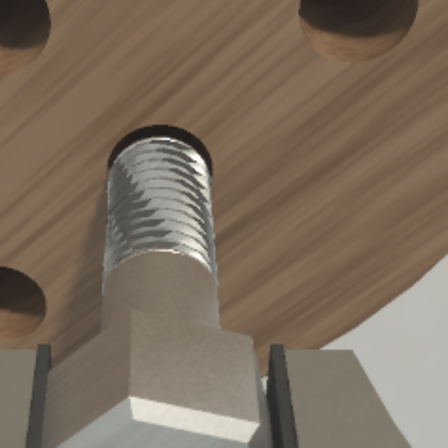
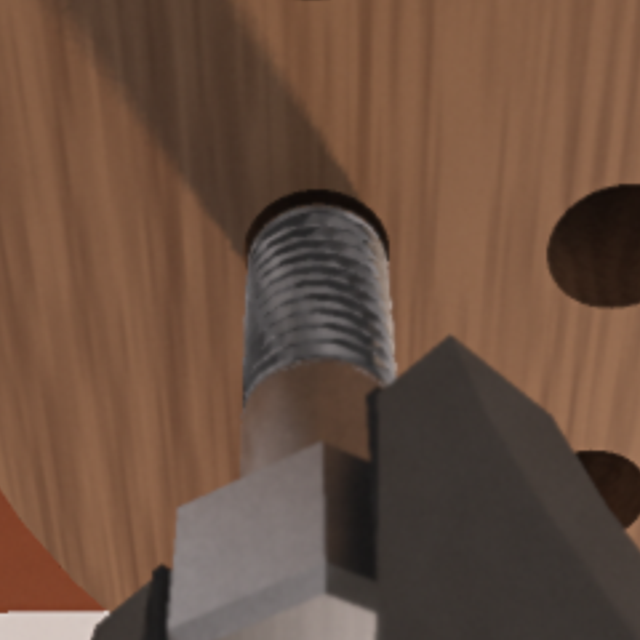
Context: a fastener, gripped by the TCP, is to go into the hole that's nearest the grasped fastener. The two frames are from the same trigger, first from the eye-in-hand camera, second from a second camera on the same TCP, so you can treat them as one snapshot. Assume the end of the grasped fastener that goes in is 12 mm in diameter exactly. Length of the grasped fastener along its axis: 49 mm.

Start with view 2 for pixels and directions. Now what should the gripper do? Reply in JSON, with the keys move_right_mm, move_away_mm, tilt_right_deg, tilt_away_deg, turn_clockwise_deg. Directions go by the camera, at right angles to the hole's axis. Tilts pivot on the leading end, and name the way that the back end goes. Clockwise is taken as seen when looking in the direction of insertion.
{"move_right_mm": 0.0, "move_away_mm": 0.1, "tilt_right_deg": 0, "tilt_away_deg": 0, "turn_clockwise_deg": 0}
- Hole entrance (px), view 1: (159, 171)
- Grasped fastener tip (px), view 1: (159, 179)
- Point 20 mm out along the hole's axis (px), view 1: (161, 276)
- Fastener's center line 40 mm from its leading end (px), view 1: (161, 423)
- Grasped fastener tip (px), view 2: (317, 261)
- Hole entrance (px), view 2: (316, 253)
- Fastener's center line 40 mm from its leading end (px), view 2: (324, 601)
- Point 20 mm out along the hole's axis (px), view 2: (319, 399)
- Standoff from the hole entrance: 1.4 mm
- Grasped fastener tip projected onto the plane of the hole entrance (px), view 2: (316, 252)
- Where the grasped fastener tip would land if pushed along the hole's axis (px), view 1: (159, 172)
